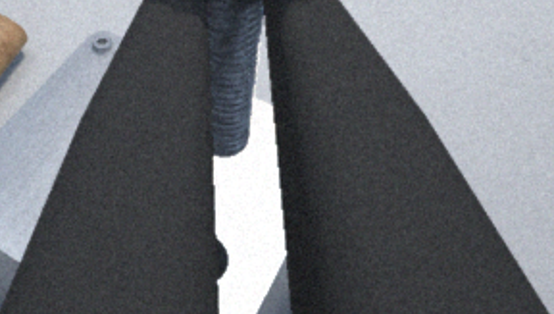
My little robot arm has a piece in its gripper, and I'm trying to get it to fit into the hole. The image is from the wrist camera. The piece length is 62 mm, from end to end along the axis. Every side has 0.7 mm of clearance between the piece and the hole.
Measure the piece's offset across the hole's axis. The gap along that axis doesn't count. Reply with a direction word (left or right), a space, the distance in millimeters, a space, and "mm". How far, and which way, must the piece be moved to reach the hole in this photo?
left 3 mm

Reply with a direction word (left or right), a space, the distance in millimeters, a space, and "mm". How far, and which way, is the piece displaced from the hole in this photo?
right 3 mm

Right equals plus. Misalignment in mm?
3 mm

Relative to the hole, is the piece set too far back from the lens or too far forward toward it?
Too far back from the lens, 5 mm.

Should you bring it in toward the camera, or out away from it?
In toward the camera

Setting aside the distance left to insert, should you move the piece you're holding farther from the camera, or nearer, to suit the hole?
Nearer
